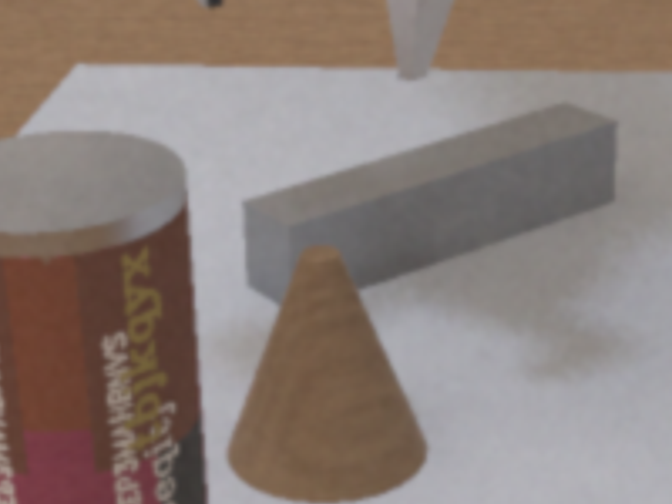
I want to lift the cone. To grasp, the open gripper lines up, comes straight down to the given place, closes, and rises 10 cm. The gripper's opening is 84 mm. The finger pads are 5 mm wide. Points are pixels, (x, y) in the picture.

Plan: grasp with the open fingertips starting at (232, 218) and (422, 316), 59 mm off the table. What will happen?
It's held firmly, and lifts cleanly.
